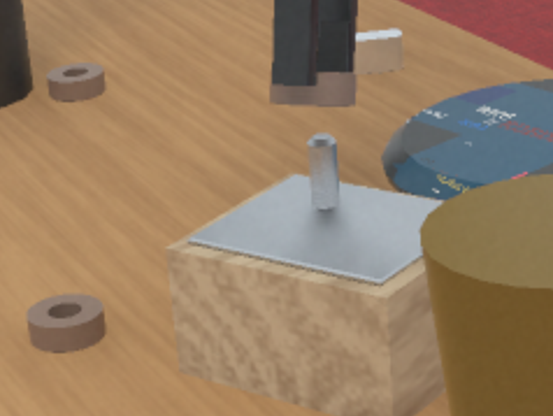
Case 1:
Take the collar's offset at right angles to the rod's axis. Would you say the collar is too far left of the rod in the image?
Yes
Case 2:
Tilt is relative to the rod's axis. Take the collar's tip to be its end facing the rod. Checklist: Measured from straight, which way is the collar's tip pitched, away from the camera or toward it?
The tip is pitched 17° toward the camera.
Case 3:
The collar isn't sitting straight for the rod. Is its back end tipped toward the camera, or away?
Away
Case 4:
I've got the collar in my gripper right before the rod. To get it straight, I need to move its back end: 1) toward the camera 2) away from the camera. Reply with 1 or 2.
1
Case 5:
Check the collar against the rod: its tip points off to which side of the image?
Left
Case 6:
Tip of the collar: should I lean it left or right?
Right.
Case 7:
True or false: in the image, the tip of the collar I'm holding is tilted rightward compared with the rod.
False
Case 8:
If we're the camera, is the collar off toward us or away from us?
toward us
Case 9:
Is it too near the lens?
Yes
